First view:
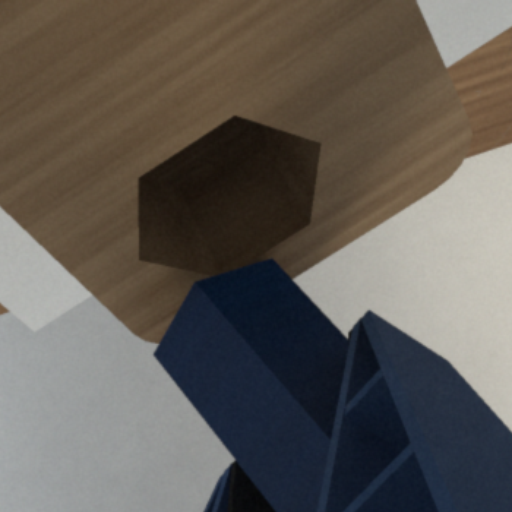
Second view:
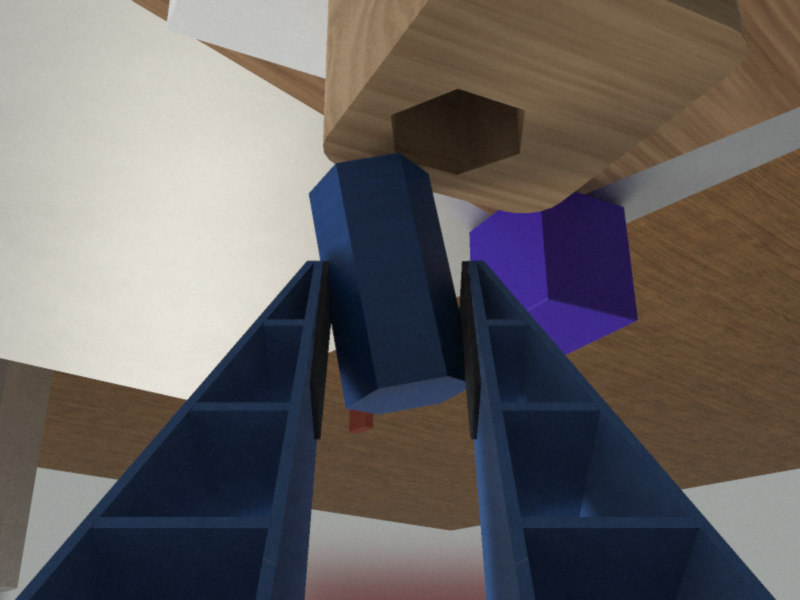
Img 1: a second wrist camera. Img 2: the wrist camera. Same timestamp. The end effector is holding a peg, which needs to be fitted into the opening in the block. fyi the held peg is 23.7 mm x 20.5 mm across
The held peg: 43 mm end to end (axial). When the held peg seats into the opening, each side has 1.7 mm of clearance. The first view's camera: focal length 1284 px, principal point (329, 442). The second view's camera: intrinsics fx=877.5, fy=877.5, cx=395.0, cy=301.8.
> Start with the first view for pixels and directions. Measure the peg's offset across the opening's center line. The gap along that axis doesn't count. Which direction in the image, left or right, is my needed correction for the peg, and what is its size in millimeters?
Right, 7.4 mm

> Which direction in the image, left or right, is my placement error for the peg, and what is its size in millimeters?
Left, 7.4 mm

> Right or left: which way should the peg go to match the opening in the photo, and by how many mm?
Right, 7.4 mm

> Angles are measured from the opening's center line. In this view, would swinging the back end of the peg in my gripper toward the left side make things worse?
No

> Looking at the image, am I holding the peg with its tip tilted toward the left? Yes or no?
Yes

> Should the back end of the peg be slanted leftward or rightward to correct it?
It should be slanted leftward.

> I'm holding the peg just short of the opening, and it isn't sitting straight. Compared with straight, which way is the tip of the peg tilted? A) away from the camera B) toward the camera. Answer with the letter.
A

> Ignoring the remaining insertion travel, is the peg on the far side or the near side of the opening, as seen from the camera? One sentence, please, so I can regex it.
It is on the far side.
